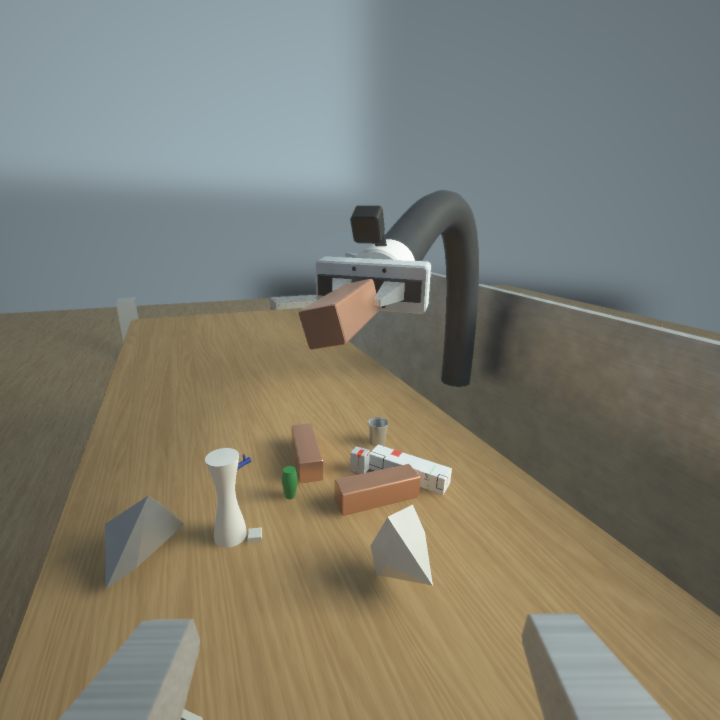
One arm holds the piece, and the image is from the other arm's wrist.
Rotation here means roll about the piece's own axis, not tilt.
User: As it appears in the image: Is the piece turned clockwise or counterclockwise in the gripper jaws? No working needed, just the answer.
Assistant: Counterclockwise
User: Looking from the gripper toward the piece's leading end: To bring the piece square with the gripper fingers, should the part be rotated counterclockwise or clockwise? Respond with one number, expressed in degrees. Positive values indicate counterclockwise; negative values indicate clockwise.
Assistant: +15.5
